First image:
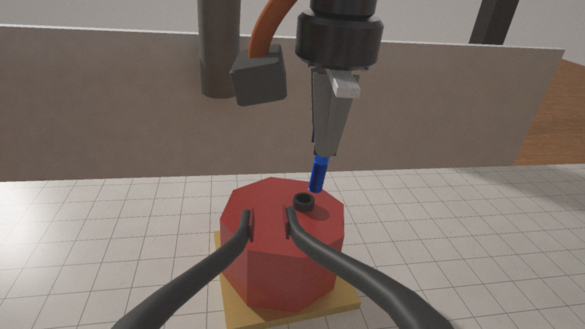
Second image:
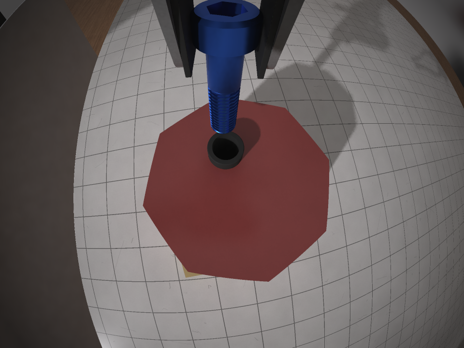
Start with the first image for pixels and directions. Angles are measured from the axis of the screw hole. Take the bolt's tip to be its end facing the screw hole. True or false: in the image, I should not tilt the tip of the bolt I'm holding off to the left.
True

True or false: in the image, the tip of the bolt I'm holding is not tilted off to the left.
False

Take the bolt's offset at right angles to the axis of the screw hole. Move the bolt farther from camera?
No

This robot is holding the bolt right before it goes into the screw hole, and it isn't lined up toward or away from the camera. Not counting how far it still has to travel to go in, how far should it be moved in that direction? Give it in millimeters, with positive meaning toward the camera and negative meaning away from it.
+2.6 mm

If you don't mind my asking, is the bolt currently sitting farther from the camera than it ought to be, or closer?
farther

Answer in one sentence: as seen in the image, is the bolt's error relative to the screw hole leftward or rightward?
Its error is rightward.
